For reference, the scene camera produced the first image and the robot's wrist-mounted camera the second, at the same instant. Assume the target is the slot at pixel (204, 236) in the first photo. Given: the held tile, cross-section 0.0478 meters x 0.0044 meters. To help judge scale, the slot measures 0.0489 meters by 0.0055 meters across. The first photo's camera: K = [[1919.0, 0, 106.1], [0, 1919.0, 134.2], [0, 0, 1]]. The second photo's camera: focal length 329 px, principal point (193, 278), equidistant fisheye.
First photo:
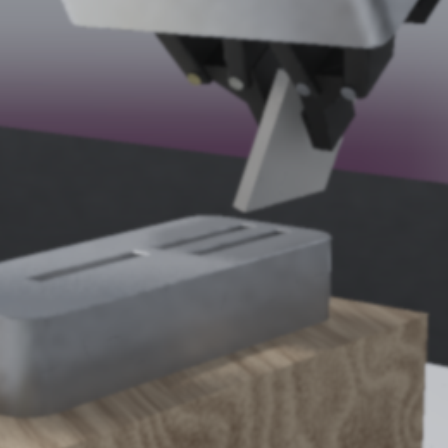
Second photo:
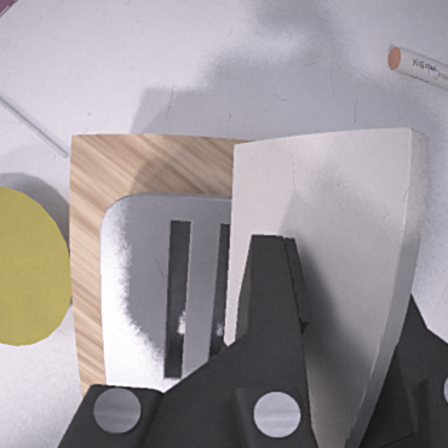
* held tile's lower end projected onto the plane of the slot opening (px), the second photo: (233, 240)
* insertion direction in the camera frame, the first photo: [-0.01, 0.99, 0.14]
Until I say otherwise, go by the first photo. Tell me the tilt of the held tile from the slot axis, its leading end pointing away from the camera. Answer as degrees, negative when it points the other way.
11
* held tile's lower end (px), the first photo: (280, 198)
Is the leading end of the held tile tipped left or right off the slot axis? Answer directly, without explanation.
left
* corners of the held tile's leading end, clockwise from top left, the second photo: (233, 144), (251, 146), (238, 338), (223, 340)
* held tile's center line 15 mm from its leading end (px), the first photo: (294, 154)
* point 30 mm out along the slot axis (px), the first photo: (205, 139)
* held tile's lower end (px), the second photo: (237, 248)
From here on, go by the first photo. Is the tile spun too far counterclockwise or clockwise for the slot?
Counterclockwise
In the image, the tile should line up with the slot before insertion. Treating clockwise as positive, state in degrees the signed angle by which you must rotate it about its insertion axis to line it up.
+2°
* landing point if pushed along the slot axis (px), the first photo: (279, 232)
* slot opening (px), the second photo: (176, 307)
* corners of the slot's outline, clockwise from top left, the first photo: (149, 247), (241, 223), (256, 225), (164, 249)
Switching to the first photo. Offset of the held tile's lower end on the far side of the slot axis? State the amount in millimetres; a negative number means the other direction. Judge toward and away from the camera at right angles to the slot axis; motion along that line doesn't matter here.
8.8
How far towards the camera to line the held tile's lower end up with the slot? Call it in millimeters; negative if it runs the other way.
8.8
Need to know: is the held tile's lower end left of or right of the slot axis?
right
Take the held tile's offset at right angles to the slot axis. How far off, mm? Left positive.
-23.1 mm
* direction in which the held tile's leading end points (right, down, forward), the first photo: [-0.27, 0.90, 0.33]
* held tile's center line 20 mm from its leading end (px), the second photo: (285, 272)
